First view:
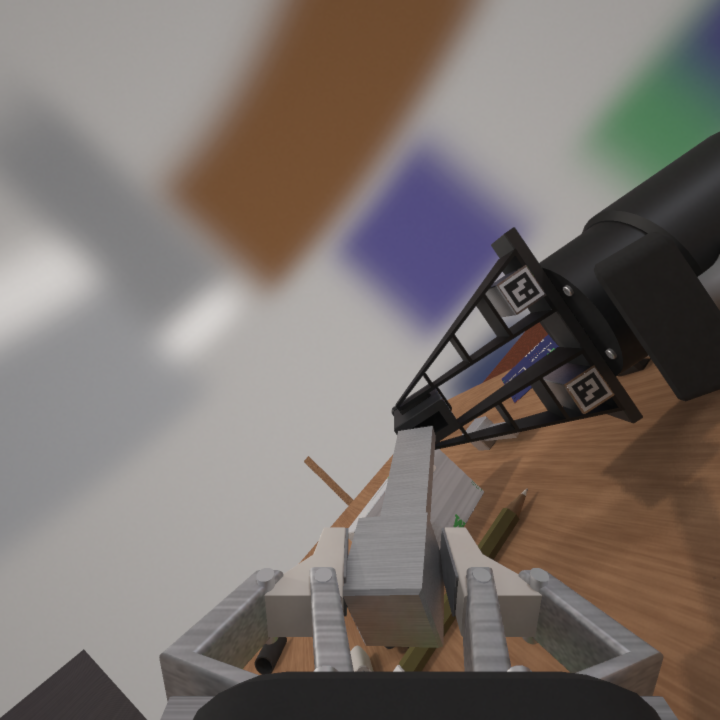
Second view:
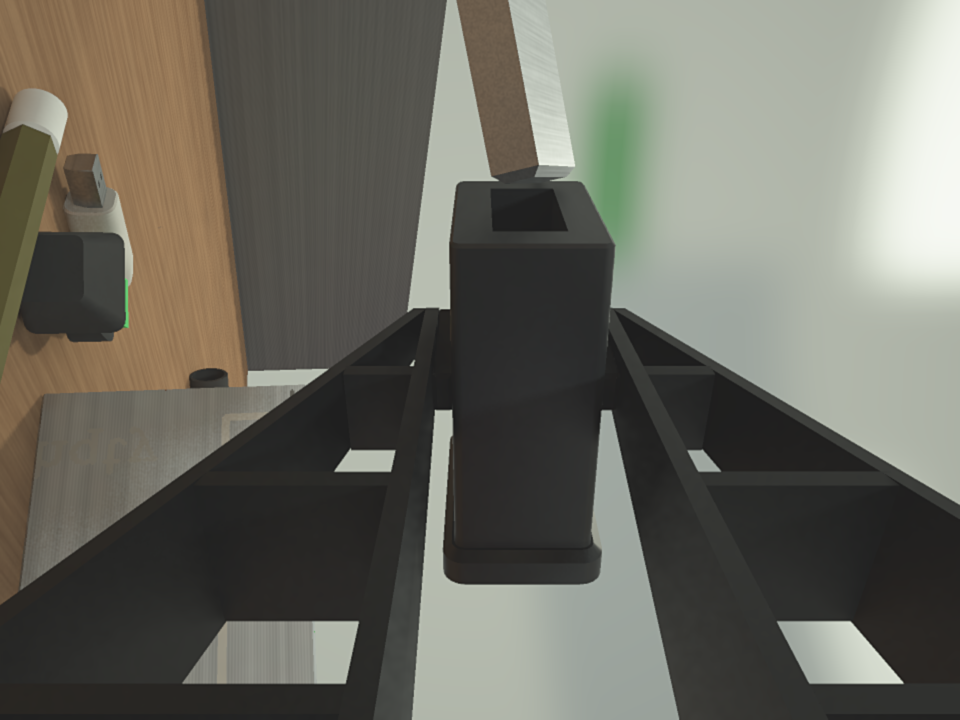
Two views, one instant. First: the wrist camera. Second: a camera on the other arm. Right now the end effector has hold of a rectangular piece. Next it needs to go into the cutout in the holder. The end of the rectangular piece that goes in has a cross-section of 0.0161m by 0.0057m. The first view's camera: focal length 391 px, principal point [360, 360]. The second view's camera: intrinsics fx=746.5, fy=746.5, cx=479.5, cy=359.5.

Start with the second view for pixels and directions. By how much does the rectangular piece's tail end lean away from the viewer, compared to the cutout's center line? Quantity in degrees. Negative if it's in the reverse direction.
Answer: +17
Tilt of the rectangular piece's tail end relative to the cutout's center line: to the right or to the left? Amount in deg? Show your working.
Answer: Tip at [537, 180]
10 mm back along its center line: [521, 94]
If it were straight, that would be at [540, 91]
The difference has a component of 19.1 px to the left
At about 8.67 px/mm, that's 19.1 / 8.67 = 2.2 mm
Its tail end leans asin(2.2 / 10) = 13° that way, so its tip points to the right
Answer: Left, 13°
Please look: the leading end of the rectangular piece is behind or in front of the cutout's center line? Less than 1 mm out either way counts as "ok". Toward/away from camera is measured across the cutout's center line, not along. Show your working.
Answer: The second view: tip at [537, 180], cutout at [525, 207]
The first view: tip at [416, 432], cutout at [427, 428]
Let g be the gap along the axis, d the offset away from the second view's camera, and s the offset to the right in the second view
s ≈ 1.3 mm
In the second view it looks 3.3 mm out along the axis: 0.97 g + 0.26 d = 3.3
In the first view it looks -5.0 mm across the axis (right is positive): -0.97 d - 0.23 s = -5.0
Solving: g = 2.1 mm, d = 4.8 mm
Answer: Behind
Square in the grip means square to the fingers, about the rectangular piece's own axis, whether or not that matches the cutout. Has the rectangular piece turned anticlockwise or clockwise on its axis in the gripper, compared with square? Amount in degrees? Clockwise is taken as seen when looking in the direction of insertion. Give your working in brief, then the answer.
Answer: Across its tip, its midline runs from [523, 183] to [551, 176]
Square in the fingers, that would run from [526, 183] to [549, 177]
So it's rolled about 18° anticlockwise
Answer: Anticlockwise, 18°
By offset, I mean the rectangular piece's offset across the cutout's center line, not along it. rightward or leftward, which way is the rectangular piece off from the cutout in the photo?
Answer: rightward
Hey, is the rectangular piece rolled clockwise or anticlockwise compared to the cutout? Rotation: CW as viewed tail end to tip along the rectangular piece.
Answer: Clockwise
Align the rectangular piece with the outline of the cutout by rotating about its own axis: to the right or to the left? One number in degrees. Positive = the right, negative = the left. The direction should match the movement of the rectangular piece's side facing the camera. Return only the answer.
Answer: +20
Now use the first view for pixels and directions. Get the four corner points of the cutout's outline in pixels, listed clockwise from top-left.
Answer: [405, 432], [438, 410], [448, 424], [415, 446]
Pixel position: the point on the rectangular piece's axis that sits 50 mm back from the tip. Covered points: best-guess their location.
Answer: [405, 514]
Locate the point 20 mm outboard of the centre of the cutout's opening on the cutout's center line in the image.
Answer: [431, 441]
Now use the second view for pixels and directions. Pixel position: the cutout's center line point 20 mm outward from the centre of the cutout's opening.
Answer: [531, 16]
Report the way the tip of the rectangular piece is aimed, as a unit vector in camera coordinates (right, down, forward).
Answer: [0.20, 0.97, 0.16]
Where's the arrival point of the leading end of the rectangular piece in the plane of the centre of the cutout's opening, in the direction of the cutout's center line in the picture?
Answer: [537, 197]
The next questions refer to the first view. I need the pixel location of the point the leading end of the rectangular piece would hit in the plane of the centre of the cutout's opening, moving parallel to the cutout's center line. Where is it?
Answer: [416, 431]
